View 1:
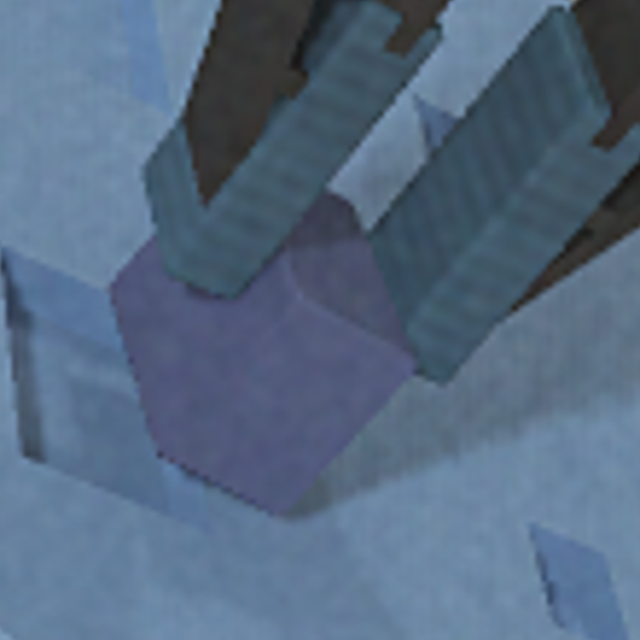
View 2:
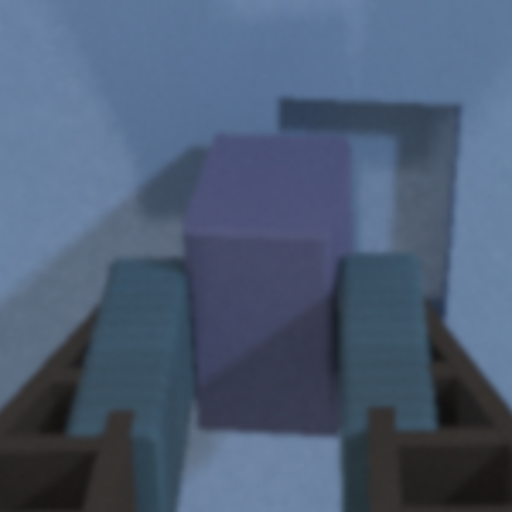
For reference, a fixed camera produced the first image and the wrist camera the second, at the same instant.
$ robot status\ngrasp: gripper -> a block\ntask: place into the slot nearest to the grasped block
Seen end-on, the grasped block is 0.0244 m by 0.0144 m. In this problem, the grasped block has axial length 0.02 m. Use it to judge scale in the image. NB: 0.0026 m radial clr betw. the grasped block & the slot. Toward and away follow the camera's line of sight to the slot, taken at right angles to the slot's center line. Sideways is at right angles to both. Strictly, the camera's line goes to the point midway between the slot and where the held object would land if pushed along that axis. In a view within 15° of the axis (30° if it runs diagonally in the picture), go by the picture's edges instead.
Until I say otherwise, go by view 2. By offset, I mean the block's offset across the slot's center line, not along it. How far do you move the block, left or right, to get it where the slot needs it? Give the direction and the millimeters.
8 mm right
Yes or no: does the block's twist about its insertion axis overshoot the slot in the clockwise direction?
No
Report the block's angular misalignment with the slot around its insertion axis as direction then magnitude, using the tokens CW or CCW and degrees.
CCW 3.8
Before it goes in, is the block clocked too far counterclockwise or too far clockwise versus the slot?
counterclockwise
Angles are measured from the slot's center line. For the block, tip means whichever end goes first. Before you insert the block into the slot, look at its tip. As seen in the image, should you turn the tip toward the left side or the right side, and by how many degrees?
The left side, 6.2 degrees
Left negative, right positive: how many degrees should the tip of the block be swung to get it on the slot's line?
-6.2°
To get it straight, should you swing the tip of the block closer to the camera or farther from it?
farther
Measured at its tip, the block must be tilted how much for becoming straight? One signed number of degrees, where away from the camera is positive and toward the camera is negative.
+4.0°
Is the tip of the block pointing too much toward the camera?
Yes
